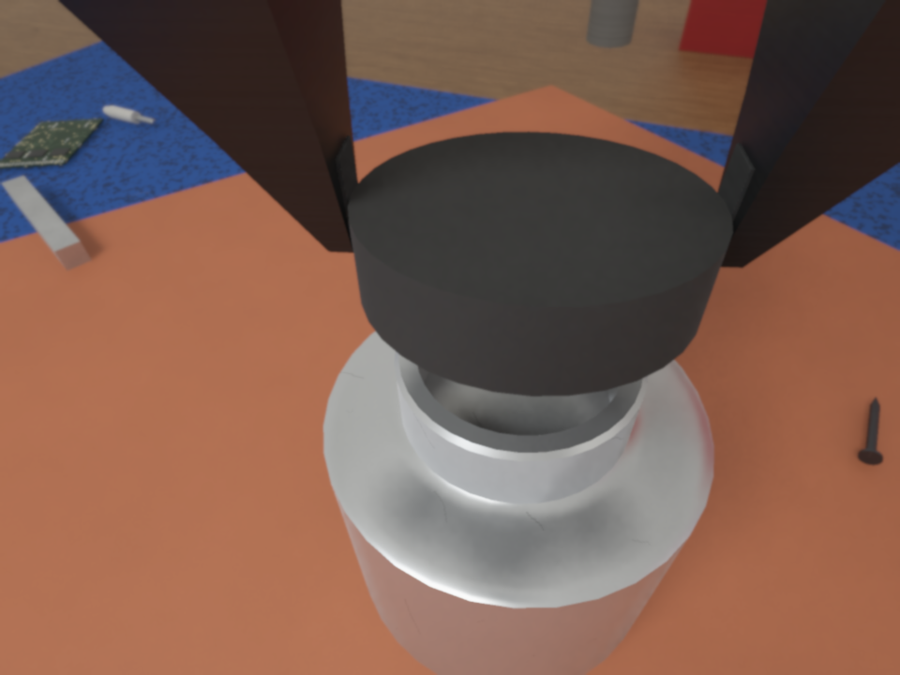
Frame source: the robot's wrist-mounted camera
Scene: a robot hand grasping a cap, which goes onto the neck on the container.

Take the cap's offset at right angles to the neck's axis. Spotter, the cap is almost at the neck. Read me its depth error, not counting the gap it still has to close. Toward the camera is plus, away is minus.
+2 mm
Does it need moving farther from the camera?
Yes.
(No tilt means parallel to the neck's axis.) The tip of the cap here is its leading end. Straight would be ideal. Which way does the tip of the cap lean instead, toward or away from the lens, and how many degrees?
Toward the lens, 5°
